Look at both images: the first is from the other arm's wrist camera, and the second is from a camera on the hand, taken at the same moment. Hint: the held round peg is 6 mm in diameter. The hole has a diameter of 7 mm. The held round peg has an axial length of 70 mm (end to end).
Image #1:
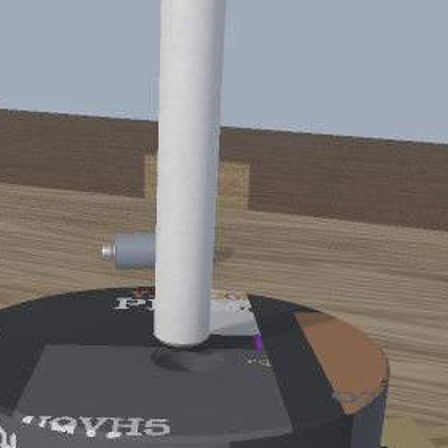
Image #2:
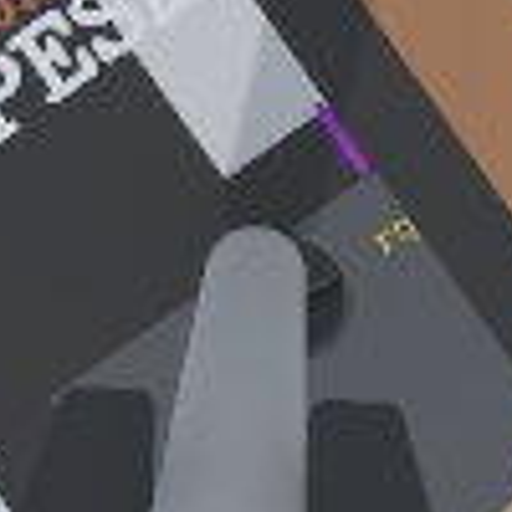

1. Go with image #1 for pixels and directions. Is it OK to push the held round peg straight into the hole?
Not yet. Swing the held round peg's tail end 2° away from the camera, pivoting on its leading end. Move the held round peg 1 mm right and 2 mm towards the camera. Then guide it straight in.
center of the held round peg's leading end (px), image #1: (181, 338)
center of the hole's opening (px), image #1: (187, 358)
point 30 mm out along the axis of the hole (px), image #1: (197, 54)
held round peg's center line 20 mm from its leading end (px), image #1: (188, 149)
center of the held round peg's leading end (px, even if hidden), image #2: (255, 274)
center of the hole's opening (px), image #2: (288, 296)
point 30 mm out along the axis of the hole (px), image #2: (267, 405)
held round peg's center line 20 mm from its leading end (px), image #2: (247, 349)
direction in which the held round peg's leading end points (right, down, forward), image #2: [0.02, -0.14, 0.99]
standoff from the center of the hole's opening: 1 mm
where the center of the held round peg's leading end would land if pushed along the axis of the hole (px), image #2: (256, 270)
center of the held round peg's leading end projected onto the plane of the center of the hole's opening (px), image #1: (181, 350)
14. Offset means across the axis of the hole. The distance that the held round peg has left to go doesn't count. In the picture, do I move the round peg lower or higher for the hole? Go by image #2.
Move it lower in the picture.
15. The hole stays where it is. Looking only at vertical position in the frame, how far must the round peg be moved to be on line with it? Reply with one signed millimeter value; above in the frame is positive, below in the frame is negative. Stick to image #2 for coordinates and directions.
-2 mm
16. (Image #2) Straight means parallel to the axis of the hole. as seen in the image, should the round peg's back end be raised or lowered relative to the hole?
it should be raised.
